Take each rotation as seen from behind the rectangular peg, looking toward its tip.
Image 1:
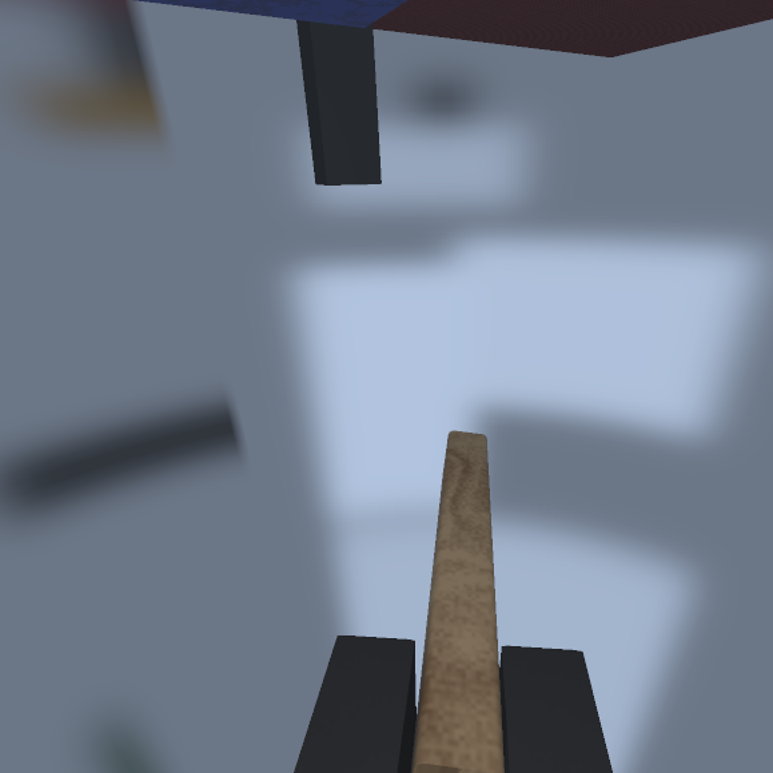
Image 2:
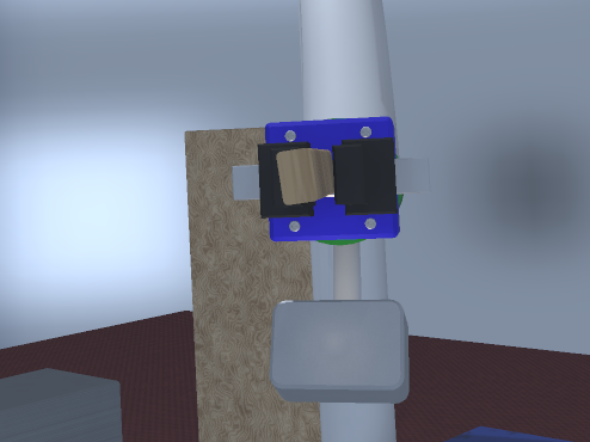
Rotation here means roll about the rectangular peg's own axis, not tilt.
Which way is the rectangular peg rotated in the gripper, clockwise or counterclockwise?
Clockwise
